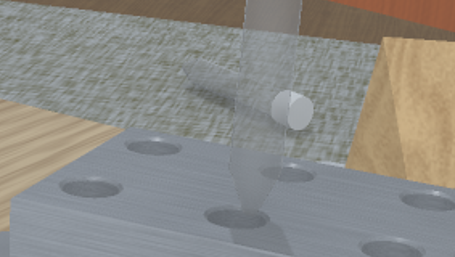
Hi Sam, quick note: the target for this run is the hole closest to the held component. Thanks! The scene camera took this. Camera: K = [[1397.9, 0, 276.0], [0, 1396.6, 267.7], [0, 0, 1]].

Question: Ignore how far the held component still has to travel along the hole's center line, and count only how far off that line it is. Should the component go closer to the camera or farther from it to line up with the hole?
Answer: Closer

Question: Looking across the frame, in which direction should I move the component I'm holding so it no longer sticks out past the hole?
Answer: To the left.
